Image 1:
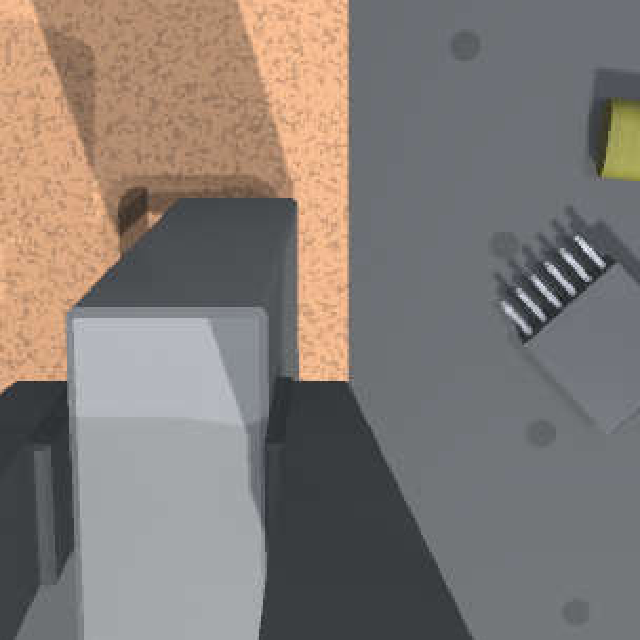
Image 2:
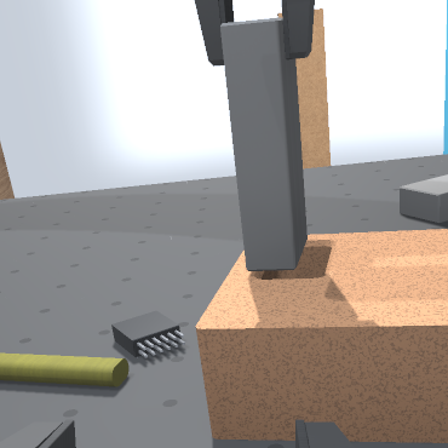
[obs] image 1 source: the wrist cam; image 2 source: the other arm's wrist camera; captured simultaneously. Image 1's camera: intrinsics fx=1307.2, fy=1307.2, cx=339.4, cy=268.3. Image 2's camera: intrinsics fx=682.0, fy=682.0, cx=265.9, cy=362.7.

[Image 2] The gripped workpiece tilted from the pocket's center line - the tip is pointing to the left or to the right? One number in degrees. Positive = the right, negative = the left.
0
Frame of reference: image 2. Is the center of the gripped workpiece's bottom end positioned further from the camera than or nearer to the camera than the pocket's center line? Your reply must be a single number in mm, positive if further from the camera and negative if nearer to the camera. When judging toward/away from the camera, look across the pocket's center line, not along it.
0
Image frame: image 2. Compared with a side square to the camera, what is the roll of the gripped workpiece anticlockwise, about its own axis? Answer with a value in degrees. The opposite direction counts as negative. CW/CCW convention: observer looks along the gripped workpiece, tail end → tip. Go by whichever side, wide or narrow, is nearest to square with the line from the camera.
-10
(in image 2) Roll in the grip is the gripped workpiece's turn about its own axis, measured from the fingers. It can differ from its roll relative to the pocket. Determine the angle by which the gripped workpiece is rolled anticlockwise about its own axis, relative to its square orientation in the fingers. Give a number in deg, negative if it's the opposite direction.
0
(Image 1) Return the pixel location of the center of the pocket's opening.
(194, 322)
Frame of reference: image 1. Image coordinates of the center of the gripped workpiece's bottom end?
(238, 316)
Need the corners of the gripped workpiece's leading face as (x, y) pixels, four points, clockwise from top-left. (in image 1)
(181, 202), (292, 202), (293, 426), (186, 426)
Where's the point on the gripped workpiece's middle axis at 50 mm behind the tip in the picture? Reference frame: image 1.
(204, 410)
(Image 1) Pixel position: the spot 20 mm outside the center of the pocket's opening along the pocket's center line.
(178, 353)
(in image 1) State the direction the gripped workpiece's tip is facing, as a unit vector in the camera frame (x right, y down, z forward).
[0.00, -0.18, 0.98]
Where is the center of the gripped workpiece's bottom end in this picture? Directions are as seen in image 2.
(278, 255)
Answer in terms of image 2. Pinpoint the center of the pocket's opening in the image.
(297, 258)
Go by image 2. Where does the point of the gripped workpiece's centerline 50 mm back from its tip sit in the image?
(266, 116)
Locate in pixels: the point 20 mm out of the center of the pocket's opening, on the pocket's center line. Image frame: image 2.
(293, 205)
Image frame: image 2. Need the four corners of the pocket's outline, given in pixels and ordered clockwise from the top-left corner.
(275, 243), (332, 240), (322, 275), (258, 277)
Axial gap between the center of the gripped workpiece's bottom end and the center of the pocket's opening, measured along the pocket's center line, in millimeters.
2 mm
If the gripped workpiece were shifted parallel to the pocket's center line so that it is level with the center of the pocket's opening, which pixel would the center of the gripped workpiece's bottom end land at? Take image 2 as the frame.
(279, 260)
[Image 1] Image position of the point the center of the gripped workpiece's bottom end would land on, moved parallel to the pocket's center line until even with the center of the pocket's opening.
(239, 313)
